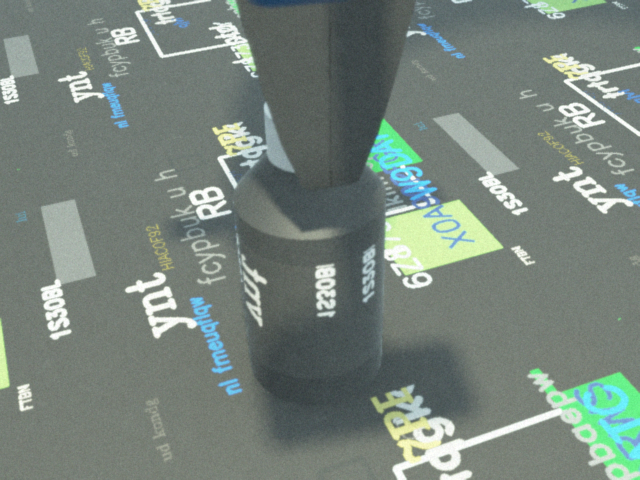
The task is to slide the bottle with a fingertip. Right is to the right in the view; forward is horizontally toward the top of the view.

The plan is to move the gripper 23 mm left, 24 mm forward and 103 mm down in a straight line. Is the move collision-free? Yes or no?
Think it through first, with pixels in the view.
Path of the gripper's tip: [328, 182] to [275, 364]
Height above the table: 110 mm to 6 mm
After 28 mm, a finger hits the bottle at [326, 233].
Answer: No
